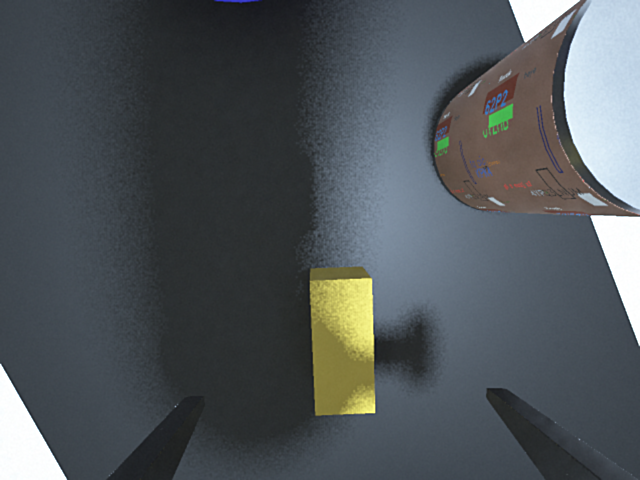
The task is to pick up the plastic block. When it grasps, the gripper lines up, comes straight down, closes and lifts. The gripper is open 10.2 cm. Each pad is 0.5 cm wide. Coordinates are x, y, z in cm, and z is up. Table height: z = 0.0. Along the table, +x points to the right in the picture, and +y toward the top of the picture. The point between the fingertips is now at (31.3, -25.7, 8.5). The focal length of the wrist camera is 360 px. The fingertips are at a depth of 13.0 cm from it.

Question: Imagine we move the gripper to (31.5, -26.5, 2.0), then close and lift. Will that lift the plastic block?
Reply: Yes

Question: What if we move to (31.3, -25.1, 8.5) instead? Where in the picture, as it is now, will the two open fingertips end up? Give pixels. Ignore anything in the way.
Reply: (204, 384) and (487, 377)

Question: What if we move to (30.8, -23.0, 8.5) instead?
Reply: (188, 327) and (475, 320)

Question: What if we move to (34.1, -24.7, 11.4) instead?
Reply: (273, 420) and (635, 409)
